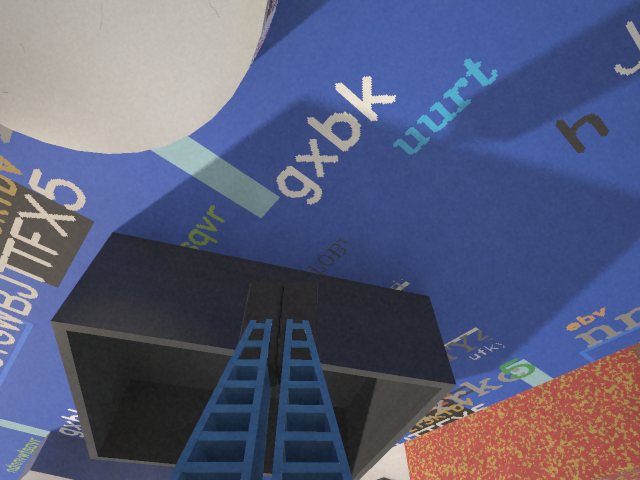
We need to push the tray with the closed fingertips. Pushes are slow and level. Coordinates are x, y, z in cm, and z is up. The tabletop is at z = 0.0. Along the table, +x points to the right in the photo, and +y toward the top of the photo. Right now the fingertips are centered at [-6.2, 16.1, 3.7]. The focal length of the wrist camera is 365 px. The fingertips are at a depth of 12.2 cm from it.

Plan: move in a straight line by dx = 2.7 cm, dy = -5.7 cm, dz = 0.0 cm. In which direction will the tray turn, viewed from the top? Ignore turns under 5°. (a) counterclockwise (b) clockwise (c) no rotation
b
